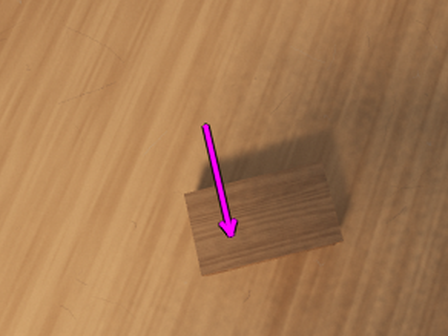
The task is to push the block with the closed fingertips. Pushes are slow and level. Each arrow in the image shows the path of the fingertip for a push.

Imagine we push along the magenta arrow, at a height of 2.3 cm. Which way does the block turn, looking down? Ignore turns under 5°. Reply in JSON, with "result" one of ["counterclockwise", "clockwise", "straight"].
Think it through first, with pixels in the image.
The push goes from [205, 126] to [230, 234].
In the image, it goes mostly down.
The center of mass is at [262, 220].
The push's line passes left of the center of mass.
Pushing down, left of the center of mass, turns it counterclockwise.
Answer: {"result": "counterclockwise"}
